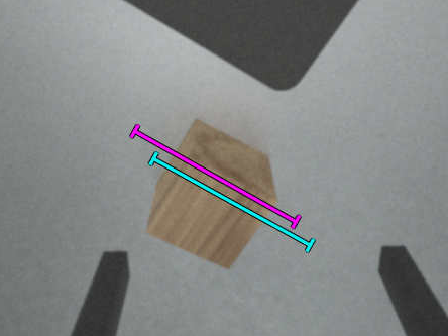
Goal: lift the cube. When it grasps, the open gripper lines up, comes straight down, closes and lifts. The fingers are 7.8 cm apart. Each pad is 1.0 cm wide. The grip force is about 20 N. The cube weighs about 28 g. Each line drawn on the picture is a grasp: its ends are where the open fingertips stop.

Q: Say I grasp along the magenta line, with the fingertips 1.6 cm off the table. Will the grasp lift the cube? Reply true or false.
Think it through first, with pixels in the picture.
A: Open fingertips: (134, 131) and (295, 221)
Way in: clear.
The fingers overlap it by 2.0 cm from their tips.
Width at the pads: 3.6 cm
Once gripped, the pads press on it head-on.
Weight: about 28 g
Center of mass: (211, 191), 0.6 cm horizontally from the middle of where it's gripped
The pads can hold that.
Answer: true
